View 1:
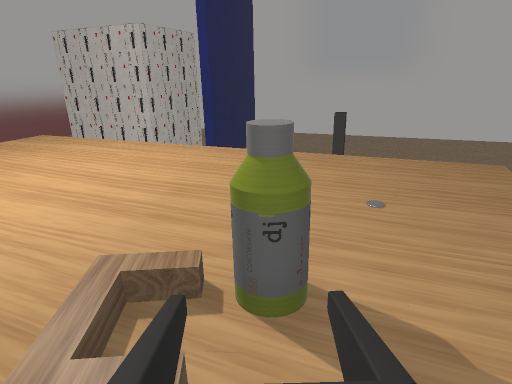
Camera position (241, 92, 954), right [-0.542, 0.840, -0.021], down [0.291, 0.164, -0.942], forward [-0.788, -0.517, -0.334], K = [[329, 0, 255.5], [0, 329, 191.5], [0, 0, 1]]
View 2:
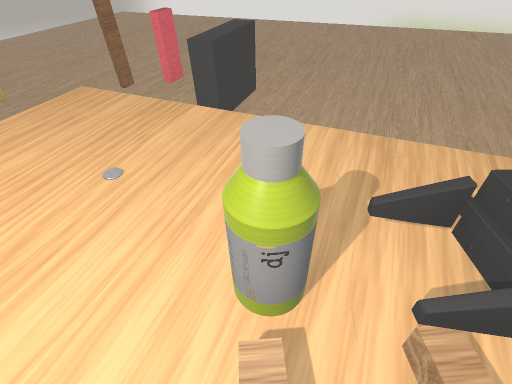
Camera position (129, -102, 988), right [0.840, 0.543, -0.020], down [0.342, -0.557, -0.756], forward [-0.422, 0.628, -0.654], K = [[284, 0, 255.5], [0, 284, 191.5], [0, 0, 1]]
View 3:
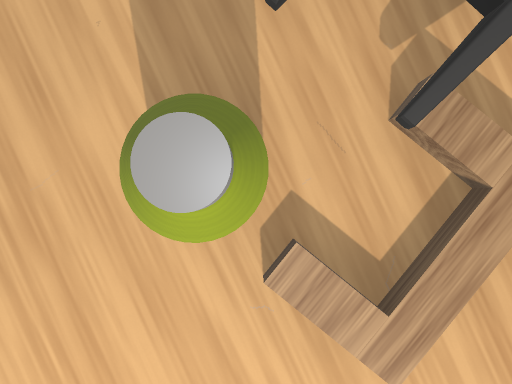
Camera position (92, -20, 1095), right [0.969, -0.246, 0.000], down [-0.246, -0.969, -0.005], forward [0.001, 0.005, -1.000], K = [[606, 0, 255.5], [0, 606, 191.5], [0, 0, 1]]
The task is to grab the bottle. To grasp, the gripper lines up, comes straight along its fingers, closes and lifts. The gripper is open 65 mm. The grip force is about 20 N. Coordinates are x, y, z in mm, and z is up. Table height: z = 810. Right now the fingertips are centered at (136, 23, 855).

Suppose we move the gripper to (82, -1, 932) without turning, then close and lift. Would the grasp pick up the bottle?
No

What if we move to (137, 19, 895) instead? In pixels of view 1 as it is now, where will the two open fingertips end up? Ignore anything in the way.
(169, 224) and (323, 220)

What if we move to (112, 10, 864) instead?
(199, 257) and (322, 254)
